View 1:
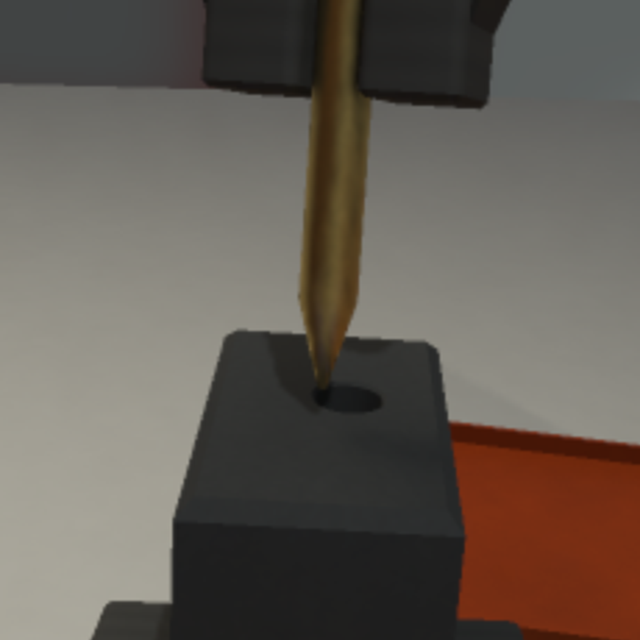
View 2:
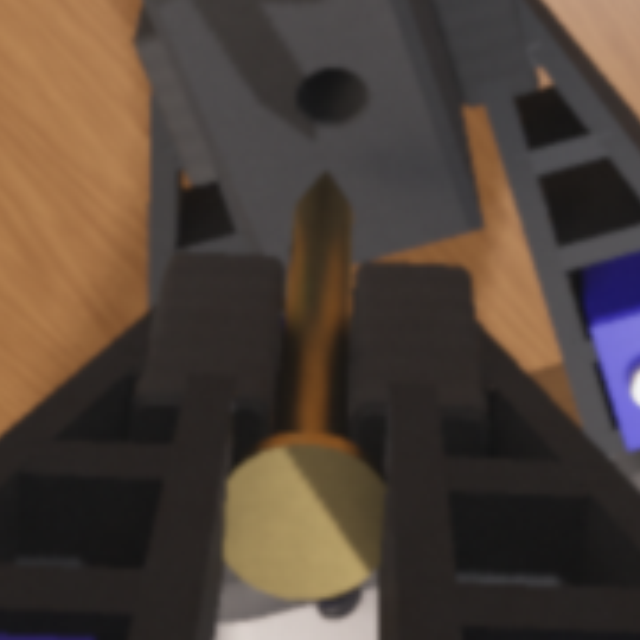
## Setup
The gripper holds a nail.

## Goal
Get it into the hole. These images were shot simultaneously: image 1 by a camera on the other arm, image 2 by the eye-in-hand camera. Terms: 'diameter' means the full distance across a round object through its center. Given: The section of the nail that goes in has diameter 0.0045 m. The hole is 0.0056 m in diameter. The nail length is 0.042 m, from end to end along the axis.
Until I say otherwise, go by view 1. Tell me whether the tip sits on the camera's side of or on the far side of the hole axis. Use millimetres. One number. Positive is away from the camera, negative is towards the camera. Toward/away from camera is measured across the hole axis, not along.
-5

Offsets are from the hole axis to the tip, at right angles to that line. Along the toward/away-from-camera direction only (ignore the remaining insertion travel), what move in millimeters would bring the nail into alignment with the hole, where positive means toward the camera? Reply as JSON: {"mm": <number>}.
{"mm": -5}

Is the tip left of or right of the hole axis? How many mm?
Left, 2 mm

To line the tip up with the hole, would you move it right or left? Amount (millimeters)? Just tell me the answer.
Right, 2 mm

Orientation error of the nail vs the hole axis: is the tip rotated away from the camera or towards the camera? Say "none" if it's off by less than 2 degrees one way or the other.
Towards

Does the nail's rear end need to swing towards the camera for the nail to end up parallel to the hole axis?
Yes

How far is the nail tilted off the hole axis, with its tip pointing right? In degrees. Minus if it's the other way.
0
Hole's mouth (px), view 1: (348, 396)
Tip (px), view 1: (321, 388)
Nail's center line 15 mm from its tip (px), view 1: (335, 191)
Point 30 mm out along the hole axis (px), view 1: (375, 21)
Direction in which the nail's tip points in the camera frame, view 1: [-0.07, 0.99, 0.11]
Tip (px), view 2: (326, 174)
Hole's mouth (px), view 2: (332, 97)
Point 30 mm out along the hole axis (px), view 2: (350, 381)
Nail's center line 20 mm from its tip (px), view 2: (317, 309)
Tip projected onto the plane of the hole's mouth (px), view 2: (324, 151)
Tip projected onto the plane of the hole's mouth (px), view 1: (319, 422)
